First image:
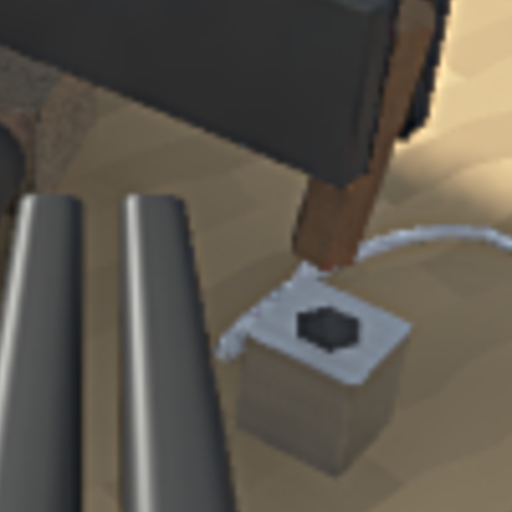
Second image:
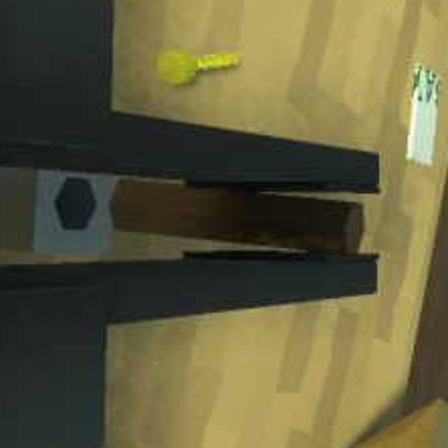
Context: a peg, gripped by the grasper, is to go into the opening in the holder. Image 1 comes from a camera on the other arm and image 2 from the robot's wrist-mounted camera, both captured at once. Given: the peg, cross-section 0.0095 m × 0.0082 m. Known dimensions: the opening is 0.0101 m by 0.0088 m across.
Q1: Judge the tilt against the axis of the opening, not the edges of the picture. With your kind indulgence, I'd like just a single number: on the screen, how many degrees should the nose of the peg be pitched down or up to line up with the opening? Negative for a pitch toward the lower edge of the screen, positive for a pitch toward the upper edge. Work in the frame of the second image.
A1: -1.6°
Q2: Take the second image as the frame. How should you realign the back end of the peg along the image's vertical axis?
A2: Tilt it up
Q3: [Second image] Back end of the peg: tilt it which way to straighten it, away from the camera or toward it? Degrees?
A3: Toward the camera, 9.0°
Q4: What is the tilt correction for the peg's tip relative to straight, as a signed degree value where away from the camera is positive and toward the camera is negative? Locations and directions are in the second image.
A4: +9.0°
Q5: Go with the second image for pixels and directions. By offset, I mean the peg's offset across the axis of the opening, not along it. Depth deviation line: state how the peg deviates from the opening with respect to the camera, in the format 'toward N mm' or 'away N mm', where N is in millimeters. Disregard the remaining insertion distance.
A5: toward 3.0 mm
